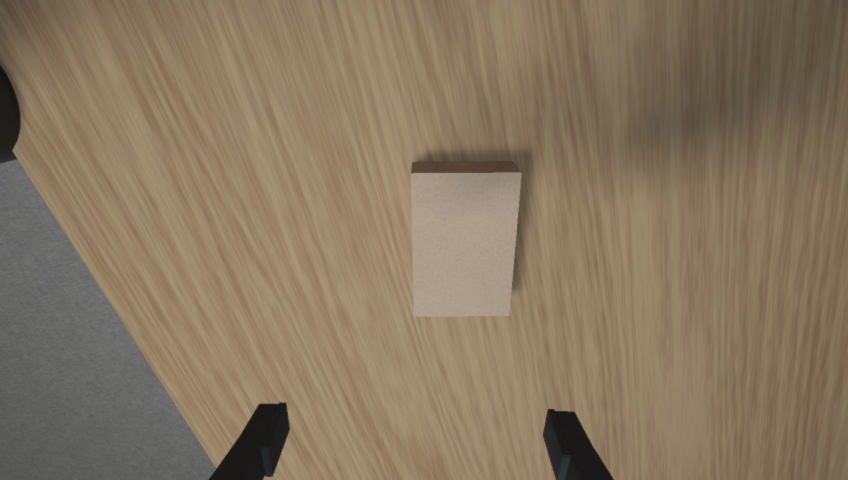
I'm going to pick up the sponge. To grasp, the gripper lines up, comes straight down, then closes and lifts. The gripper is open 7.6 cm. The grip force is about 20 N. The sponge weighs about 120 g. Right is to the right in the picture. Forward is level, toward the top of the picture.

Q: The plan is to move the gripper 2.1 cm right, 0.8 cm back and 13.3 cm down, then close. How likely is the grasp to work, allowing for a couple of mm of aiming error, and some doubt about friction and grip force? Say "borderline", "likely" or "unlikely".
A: unlikely

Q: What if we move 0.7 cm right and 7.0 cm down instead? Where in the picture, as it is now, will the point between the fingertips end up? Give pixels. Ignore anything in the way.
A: [435, 295]
